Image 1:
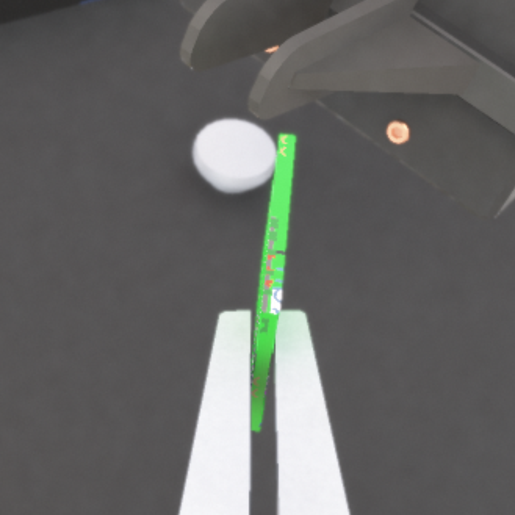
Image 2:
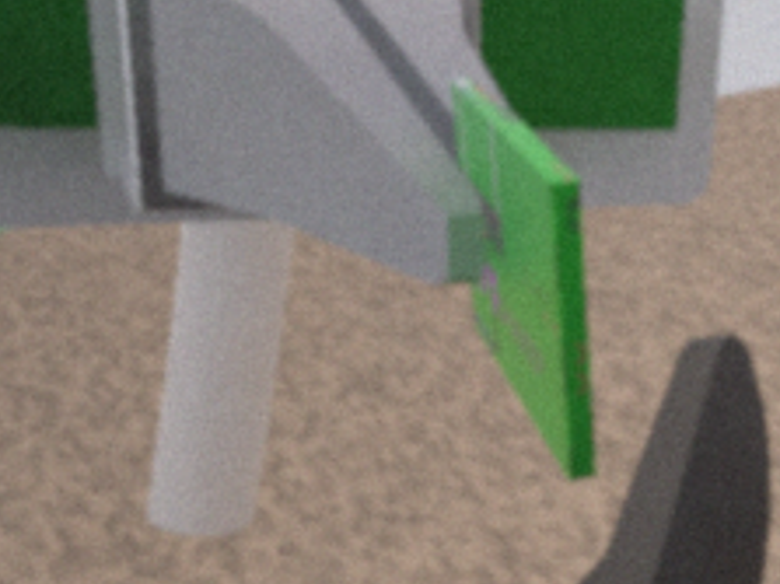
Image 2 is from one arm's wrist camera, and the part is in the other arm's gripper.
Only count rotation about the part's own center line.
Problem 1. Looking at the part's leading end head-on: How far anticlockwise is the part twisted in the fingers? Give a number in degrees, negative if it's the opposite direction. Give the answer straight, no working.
6
